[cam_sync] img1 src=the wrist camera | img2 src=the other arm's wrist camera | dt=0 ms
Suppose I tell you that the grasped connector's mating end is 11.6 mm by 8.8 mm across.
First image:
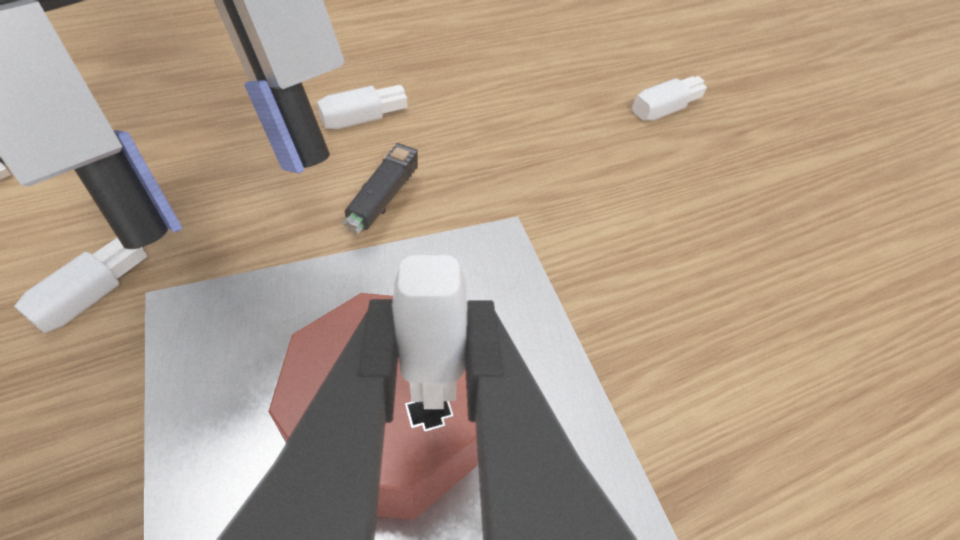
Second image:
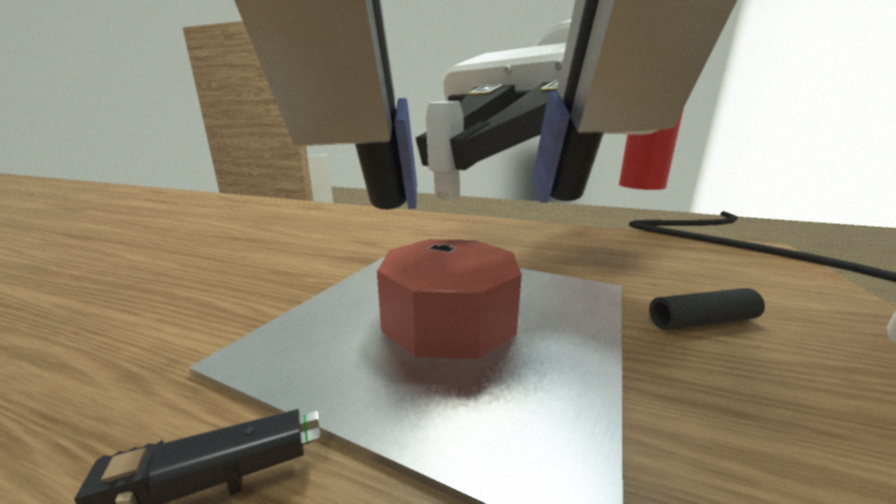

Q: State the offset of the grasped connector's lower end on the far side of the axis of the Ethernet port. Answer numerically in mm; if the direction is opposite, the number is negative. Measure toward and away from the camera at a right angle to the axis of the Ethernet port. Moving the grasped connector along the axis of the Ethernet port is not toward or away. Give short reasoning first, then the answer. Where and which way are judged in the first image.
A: The first image: tip at (434, 390), Ethernet port at (429, 409)
The second image: tip at (447, 198), Ethernet port at (441, 248)
Let g be the gap along the axis, d the offset away from the first image's camera, and s the offset to the right in the first image
s ≈ 1.3 mm
In the first image it looks 4.9 mm out along the axis: 0.4 g + 0.92 d - 0.01 s = 4.9
In the second image it looks 26.1 mm out along the axis: 0.94 g - 0.25 d + 0.23 s = 26.1
Solving: g = 25.9 mm, d = -5.9 mm
Answer: -5.9
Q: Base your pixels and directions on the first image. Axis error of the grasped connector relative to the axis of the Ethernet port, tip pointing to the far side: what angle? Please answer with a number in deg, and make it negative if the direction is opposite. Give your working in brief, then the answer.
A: Tip at (434, 390)
30 mm back along its center line: (431, 321)
If it were straight, that would be at (435, 332)
The difference has a component of 10.8 px to the far side
At about 3.81 px/mm, that's 10.8 / 3.81 = 2.8 mm
Its back end leans asin(2.8 / 30) = 5° that way, so its tip points to the near side
Answer: -5
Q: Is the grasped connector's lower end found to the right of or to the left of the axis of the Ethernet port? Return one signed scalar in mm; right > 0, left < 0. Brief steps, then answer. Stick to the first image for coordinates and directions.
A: Tip at (434, 390), Ethernet port at (429, 409)
Gap along the axis ≈ 25.9 mm
Pushed straight in, it lands at (433, 428)
Its miss has a component of 4.2 px right
Scale that way ≈ 3.3 px/mm
Offset = 4.2 / 3.3 = 1.3 mm
Answer: 1.3
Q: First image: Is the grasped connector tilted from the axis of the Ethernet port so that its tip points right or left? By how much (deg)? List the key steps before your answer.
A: Tip at (434, 390)
30 mm back along its center line: (431, 321)
If it were straight, that would be at (435, 332)
The difference has a component of 4.2 px left
At about 4.45 px/mm, that's 4.2 / 4.45 = 0.9 mm
Its back end leans asin(0.9 / 30) = 2° that way, so its tip points right
Answer: 2° right
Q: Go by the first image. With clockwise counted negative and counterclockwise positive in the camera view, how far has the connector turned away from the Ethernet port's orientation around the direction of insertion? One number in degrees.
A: -16°
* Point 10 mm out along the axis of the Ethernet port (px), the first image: (429, 395)
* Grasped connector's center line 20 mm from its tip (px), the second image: (446, 158)
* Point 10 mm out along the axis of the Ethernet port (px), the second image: (441, 230)
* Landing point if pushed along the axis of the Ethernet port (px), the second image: (447, 245)
